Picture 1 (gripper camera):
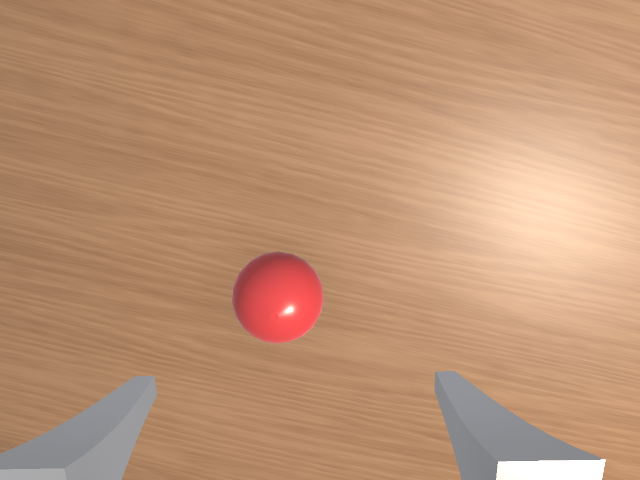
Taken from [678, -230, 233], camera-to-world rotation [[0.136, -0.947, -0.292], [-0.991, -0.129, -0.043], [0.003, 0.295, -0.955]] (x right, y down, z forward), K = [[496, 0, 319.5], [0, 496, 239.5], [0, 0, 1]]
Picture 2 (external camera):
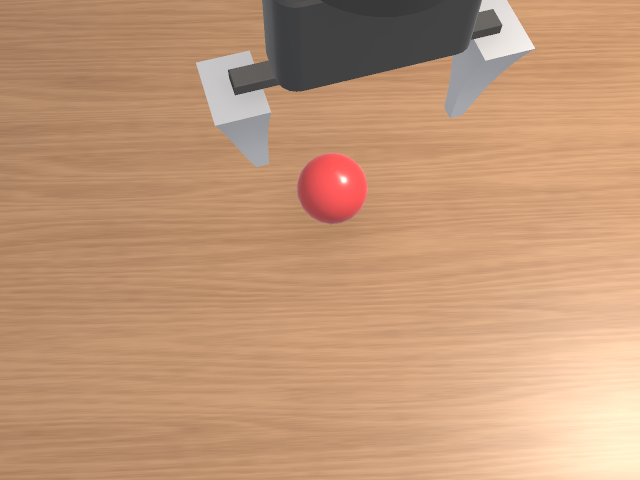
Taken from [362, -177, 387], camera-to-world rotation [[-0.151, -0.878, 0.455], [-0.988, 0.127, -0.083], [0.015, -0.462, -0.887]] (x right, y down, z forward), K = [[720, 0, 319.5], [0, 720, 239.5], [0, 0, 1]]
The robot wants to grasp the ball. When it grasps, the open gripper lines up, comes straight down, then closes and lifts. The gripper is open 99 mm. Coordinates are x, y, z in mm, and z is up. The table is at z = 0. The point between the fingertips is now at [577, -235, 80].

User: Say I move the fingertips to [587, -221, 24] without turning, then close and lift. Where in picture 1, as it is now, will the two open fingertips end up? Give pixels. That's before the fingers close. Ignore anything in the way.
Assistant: [162, 292] and [380, 288]

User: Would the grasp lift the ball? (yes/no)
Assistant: yes

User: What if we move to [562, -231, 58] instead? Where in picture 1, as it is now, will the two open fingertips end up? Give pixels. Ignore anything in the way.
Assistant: [160, 385] and [404, 381]

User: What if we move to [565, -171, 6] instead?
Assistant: [72, 306] and [271, 303]

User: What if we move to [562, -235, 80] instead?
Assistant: [154, 420] and [426, 416]

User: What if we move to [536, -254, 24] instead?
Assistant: [227, 396] and [429, 392]

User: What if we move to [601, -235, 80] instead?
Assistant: [158, 324] and [449, 319]

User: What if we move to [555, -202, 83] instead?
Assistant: [59, 432] and [335, 427]

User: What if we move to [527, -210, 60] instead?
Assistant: [106, 453] and [341, 450]
